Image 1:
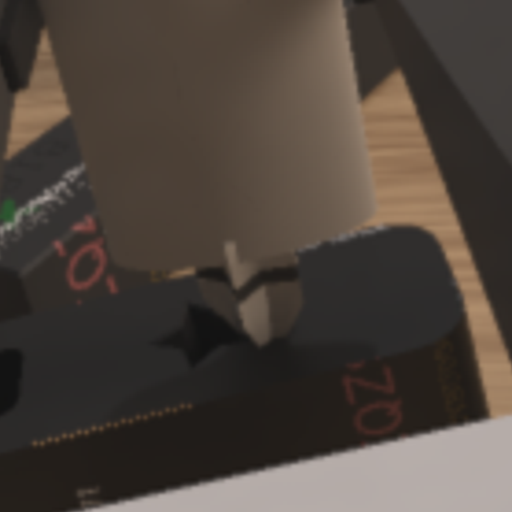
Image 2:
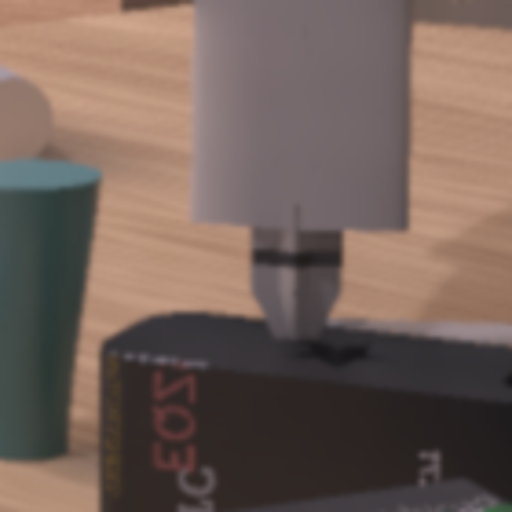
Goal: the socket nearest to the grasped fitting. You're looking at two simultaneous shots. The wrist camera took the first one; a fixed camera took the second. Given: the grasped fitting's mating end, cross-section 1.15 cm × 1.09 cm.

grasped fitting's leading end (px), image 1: [265, 329]
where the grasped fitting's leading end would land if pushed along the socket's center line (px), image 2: [296, 340]

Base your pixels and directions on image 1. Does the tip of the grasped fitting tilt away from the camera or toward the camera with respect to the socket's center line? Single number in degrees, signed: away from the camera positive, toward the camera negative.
7

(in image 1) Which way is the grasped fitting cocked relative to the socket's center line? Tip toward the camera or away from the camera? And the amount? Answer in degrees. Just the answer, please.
away, 7°

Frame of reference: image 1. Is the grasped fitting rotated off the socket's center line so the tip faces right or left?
left

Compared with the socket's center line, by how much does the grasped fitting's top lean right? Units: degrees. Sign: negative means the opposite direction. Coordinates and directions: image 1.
2
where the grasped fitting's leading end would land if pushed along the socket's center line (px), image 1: [266, 333]
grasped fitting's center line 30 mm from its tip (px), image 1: [214, 107]
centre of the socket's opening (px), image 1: [205, 329]
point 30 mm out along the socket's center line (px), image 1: [135, 100]

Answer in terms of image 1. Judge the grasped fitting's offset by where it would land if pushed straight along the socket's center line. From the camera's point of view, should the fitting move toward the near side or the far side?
Toward the far side.

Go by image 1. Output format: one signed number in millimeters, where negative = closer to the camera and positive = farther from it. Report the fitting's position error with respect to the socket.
-4
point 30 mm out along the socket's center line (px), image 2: [344, 112]
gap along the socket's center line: 0 mm
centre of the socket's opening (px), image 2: [338, 353]

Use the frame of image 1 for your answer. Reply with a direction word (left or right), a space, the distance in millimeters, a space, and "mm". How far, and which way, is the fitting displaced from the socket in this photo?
right 7 mm
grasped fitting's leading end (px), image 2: [296, 337]
